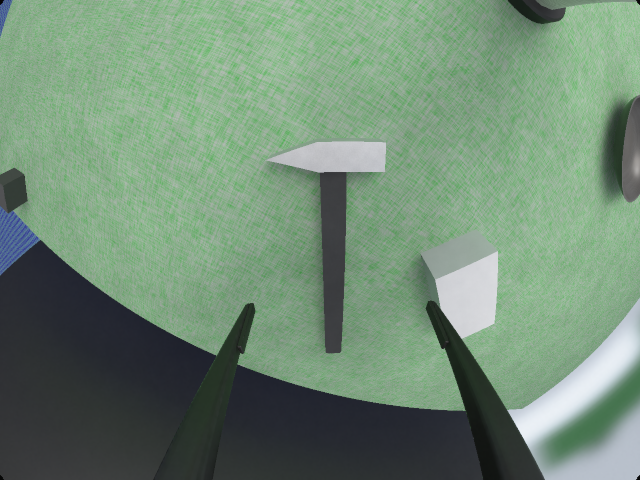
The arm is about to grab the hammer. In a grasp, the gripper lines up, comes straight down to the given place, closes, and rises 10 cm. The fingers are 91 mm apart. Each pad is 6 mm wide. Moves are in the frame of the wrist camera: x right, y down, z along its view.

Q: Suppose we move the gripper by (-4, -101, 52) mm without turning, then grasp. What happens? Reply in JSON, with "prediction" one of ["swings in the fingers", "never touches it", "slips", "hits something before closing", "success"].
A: {"prediction": "slips"}

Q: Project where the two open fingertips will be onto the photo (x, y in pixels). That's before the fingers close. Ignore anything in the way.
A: (268, 150) and (389, 151)

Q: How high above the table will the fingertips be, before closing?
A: 5 mm
